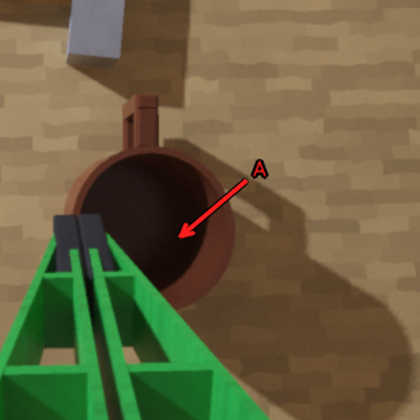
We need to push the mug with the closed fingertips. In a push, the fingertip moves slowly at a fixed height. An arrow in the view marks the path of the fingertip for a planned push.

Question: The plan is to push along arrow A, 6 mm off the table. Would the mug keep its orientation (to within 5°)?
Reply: No
